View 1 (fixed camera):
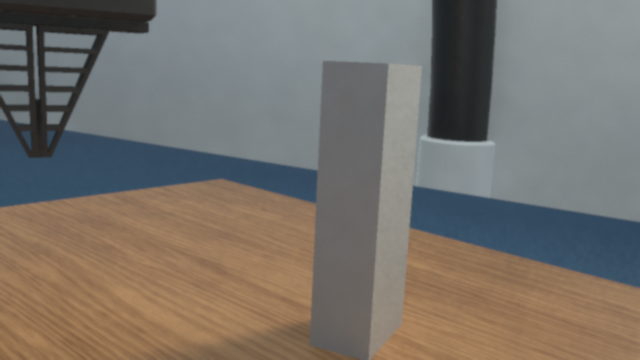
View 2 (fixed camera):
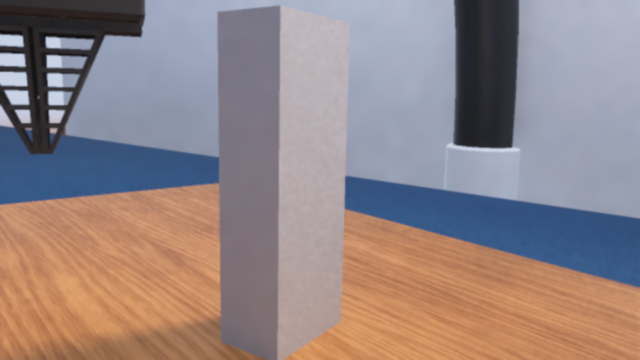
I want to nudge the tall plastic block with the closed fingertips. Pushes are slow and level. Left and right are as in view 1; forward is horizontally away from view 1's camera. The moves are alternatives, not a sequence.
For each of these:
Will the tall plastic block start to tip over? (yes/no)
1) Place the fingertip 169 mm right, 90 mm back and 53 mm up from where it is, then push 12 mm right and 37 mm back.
yes
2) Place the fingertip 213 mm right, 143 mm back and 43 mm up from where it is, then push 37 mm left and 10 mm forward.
yes
